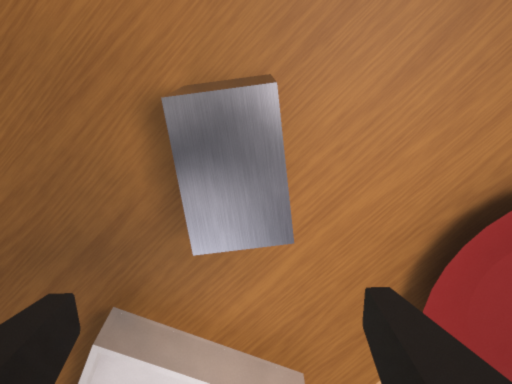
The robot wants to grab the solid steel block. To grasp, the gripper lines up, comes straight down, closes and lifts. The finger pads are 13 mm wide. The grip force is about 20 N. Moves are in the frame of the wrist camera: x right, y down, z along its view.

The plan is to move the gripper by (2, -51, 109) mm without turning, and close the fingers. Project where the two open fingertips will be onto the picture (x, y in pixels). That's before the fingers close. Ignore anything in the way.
(169, 157) and (314, 154)

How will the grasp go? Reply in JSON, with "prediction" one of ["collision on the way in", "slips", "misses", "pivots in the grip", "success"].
{"prediction": "success"}
